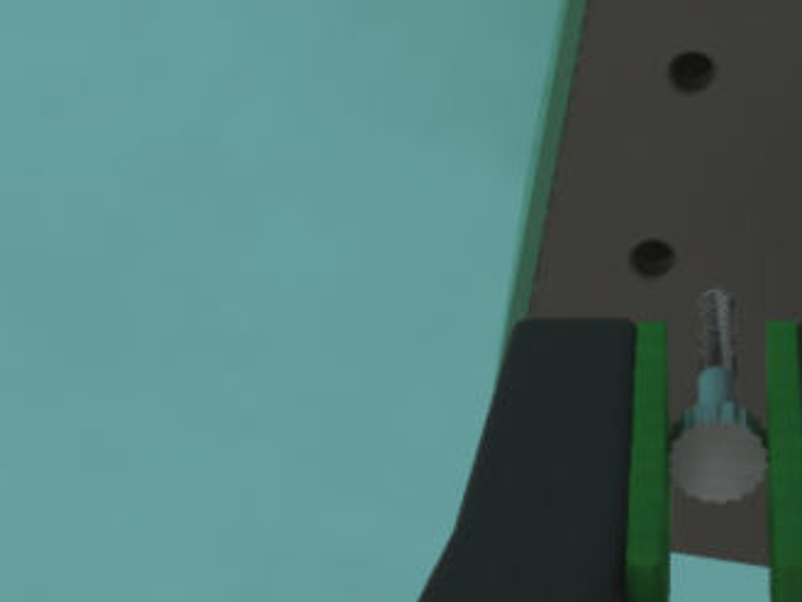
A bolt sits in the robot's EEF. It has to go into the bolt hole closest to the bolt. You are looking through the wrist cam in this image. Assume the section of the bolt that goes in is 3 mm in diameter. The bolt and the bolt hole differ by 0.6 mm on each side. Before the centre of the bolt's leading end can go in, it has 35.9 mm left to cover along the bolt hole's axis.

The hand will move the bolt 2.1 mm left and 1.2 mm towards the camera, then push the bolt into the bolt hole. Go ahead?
Yes. It's already straight, so go ahead.
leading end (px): (716, 303)
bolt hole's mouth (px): (692, 74)
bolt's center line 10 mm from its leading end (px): (717, 380)
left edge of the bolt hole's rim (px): (670, 74)
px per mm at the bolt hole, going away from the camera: 9.5
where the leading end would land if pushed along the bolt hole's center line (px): (714, 85)
